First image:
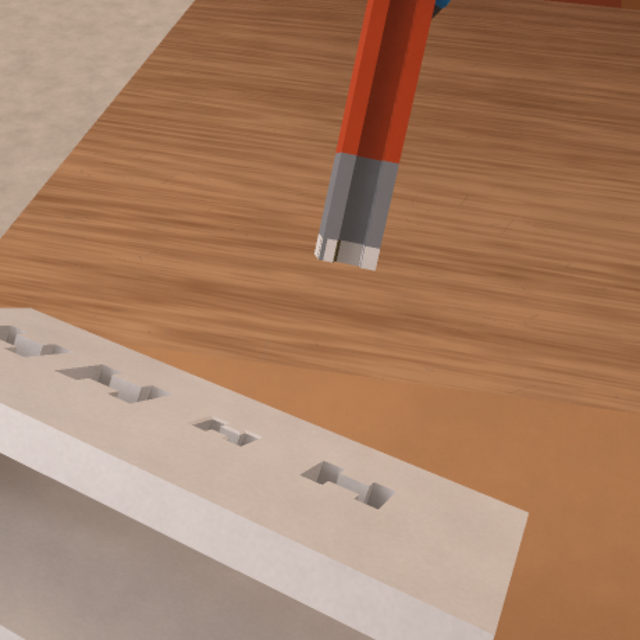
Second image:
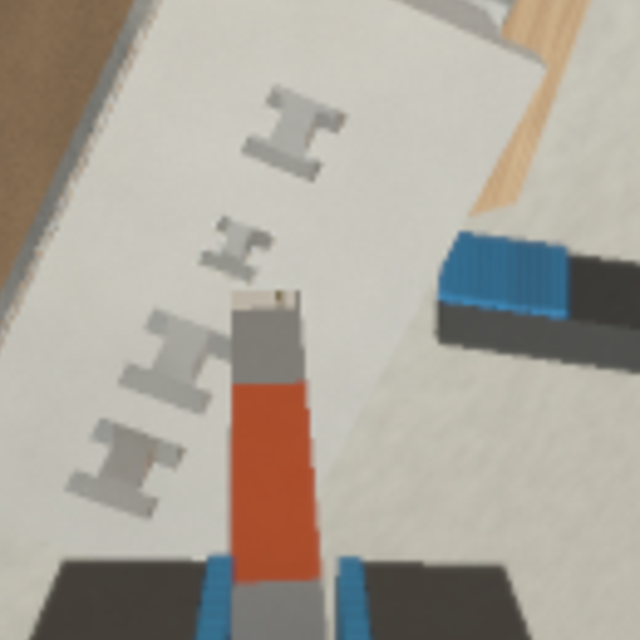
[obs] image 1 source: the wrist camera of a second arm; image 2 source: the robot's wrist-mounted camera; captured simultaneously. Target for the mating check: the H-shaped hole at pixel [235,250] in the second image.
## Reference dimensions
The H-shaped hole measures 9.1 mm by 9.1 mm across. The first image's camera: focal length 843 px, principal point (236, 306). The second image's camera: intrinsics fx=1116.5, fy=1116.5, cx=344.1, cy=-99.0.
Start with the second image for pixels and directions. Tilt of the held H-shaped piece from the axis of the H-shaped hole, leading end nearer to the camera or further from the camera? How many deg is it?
6 deg nearer
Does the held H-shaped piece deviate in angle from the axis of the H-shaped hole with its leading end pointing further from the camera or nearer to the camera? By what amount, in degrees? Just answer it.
6 deg nearer
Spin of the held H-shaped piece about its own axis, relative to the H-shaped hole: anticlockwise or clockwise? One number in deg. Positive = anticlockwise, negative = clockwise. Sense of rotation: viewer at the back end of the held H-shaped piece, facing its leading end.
23
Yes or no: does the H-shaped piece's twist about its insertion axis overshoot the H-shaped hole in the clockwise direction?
No
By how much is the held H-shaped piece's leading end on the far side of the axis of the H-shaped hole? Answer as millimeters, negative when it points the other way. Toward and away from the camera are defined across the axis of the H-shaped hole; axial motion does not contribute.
-9
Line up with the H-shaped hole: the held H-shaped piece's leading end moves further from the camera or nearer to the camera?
further
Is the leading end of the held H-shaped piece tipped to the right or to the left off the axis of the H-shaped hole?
left
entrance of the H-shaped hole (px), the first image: (225, 430)
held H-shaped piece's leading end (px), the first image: (343, 262)
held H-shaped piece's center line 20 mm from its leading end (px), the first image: (371, 132)
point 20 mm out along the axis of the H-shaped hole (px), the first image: (262, 315)
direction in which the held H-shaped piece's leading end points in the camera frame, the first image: [-0.19, 0.97, 0.16]
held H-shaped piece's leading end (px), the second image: (264, 318)
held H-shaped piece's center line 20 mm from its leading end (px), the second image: (269, 439)
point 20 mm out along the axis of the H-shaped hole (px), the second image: (230, 325)
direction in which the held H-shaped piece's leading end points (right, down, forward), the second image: [-0.09, -0.33, 0.94]
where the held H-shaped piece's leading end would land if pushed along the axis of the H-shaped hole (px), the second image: (265, 197)
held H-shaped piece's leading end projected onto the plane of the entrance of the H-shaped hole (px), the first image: (280, 455)
